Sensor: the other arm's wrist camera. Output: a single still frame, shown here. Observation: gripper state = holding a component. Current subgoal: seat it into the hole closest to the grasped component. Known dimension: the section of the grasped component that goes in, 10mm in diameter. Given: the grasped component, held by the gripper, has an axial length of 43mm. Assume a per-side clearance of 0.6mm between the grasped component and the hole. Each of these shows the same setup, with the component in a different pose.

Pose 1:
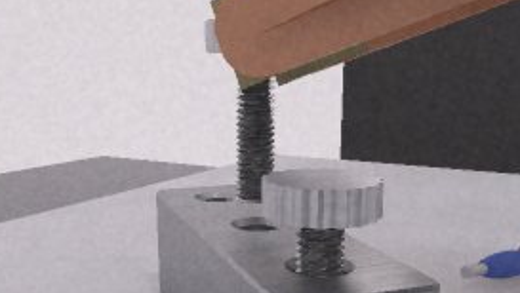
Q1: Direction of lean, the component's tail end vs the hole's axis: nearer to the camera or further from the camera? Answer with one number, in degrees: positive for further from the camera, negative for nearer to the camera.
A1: 0
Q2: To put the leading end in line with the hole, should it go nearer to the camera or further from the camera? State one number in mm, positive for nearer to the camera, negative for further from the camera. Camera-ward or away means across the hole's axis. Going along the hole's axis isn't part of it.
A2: -1.7
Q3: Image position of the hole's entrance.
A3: [257, 223]

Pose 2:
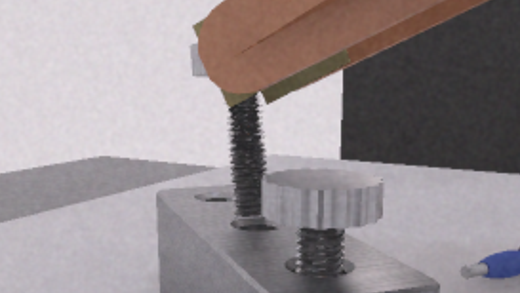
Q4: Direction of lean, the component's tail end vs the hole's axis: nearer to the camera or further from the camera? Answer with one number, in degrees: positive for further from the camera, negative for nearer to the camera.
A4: 3
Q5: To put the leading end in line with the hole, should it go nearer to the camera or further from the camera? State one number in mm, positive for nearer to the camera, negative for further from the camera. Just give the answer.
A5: -0.5
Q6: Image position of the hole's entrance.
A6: [257, 223]

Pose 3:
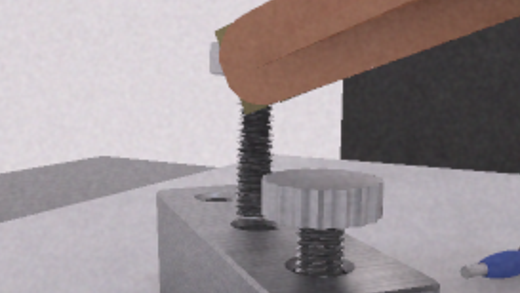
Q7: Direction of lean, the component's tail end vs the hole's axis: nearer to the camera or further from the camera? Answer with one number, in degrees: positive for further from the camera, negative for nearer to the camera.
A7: 4
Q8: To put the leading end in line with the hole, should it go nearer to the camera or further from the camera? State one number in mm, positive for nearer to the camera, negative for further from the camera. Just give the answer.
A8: 1.2
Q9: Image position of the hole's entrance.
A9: [257, 223]

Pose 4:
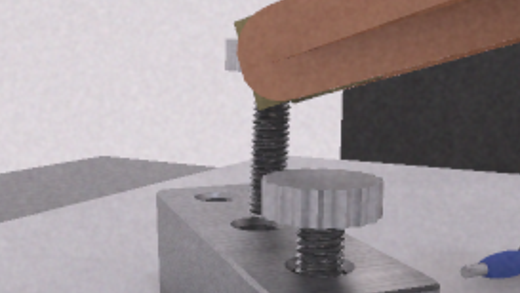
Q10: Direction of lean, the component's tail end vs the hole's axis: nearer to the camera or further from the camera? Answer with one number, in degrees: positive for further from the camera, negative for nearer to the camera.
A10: -1
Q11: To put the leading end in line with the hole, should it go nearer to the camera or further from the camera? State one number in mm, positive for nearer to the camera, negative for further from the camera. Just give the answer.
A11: 1.7
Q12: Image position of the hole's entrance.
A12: [257, 223]

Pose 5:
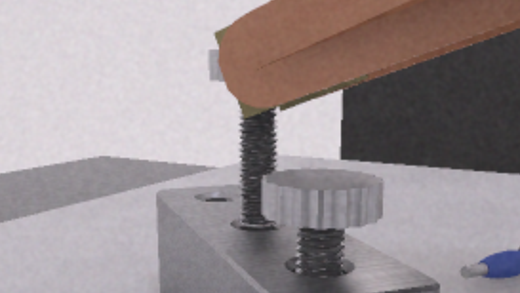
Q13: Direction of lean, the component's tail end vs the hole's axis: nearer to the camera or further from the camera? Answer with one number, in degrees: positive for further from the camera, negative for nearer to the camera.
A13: 0
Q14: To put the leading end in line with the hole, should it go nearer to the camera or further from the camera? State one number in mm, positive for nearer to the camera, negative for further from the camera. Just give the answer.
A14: 0.0
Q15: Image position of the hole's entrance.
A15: [257, 223]

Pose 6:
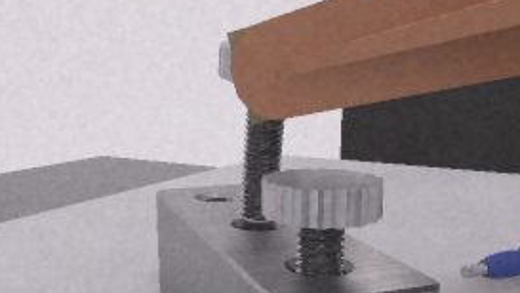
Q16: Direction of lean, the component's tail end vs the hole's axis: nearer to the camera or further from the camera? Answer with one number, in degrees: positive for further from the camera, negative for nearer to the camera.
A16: -10
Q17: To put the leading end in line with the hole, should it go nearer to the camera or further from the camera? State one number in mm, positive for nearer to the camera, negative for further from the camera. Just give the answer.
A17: 2.3
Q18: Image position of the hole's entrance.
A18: [257, 223]

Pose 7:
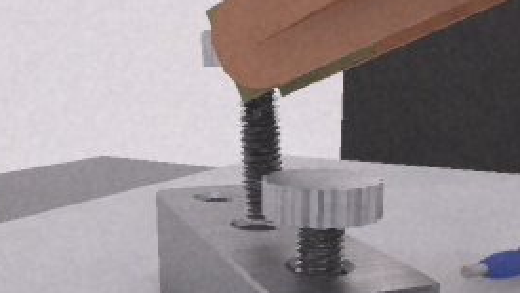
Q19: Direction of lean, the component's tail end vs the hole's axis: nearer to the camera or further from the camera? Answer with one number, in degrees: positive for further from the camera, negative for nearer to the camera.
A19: 1
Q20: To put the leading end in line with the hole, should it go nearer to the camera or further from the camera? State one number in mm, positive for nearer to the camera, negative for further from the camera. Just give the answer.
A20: -11.8
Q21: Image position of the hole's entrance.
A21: [257, 223]

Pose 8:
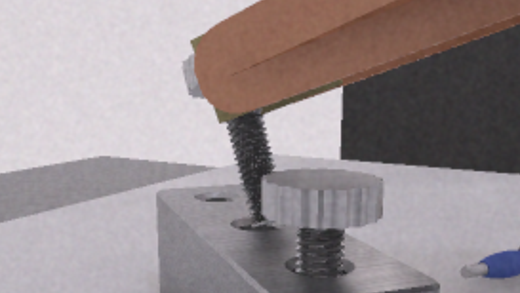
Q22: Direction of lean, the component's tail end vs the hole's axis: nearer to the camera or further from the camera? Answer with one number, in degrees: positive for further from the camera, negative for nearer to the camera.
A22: 15
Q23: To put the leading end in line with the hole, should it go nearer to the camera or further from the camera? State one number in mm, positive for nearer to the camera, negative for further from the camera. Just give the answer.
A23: -5.9
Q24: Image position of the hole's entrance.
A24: [257, 223]
